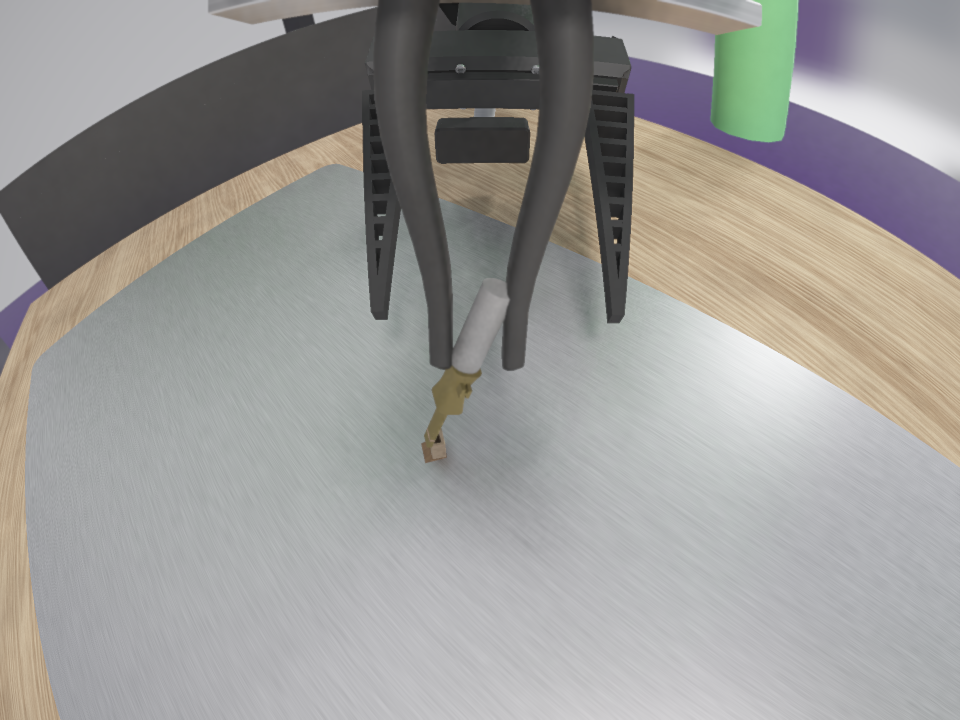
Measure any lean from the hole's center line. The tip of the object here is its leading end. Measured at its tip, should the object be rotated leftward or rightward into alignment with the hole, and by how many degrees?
Rightward, 20°
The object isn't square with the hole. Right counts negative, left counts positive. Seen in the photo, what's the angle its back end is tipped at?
-20°
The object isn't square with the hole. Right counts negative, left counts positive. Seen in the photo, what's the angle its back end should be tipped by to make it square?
20°
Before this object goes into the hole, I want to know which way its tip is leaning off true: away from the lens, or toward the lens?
Toward the lens
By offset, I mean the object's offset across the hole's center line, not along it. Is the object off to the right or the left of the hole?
It's off to the left.
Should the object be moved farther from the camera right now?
Yes
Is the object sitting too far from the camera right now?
No
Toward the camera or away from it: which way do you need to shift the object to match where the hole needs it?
Away
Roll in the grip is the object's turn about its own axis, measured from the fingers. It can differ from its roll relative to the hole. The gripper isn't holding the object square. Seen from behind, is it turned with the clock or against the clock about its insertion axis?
It's turned against the clock.
